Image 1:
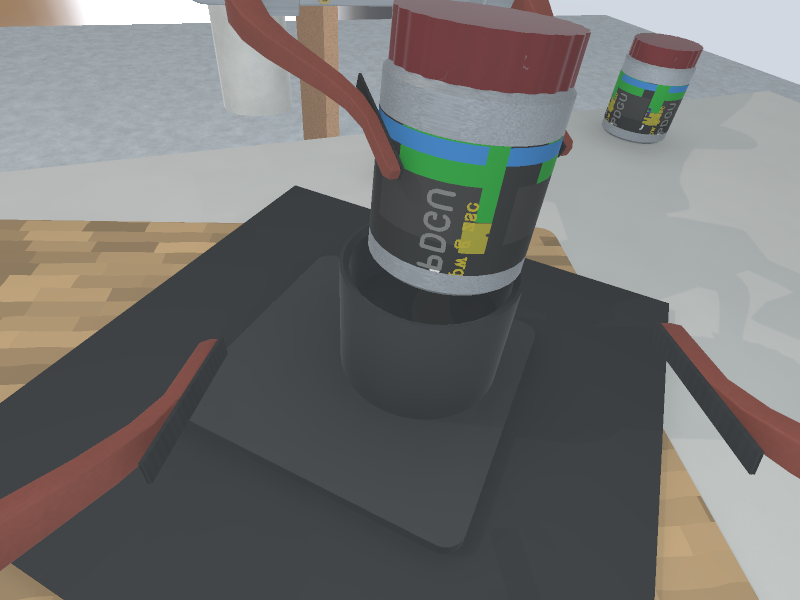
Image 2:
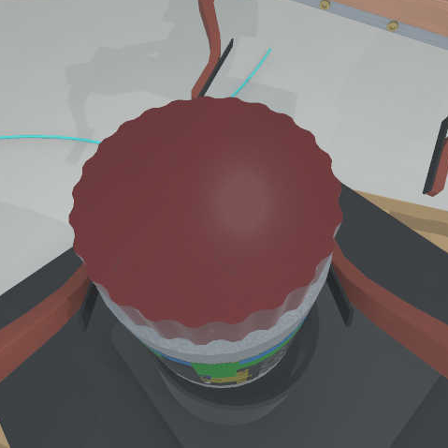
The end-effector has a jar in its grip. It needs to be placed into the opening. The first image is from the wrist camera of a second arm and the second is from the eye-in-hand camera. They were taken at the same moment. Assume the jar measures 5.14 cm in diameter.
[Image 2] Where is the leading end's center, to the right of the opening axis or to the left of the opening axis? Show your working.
Leading end at (218, 303), opening at (230, 307)
Gap along the axis ≈ 3.0 mm
Pushed straight in, it lands at (218, 306)
Its miss has a component of 11.9 px to the left
Scale that way ≈ 2.91 px/mm
Offset = 11.9 / 2.91 = 4.1 mm
Final answer: Left

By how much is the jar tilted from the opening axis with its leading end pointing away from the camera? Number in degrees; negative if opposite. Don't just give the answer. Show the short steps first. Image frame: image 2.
If it were straight, the jar would be seen about 20° from end-on
It's seen about 17° from end-on
Its back end leans 20 - 17 = 3° nearer to the camera, so its leading end points further from the camera
Final answer: +3

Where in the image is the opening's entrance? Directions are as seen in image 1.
(432, 261)

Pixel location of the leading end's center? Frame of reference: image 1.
(444, 252)

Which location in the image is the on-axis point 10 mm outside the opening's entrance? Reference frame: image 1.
(435, 237)

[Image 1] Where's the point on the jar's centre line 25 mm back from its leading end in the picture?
(458, 182)

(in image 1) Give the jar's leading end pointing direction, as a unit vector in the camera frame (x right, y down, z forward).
[-0.11, 0.79, 0.60]

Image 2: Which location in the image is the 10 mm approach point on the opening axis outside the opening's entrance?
(231, 296)

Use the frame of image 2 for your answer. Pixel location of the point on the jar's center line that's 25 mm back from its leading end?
(214, 276)

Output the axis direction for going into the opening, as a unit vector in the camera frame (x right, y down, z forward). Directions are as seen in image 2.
[0.06, 0.60, 0.79]

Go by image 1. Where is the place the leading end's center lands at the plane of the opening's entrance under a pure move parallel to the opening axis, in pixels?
(443, 259)

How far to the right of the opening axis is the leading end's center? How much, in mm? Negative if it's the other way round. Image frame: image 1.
+3.5

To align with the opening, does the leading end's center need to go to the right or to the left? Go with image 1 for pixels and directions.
Left

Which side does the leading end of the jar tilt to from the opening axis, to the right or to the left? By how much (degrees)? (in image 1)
1 degree left
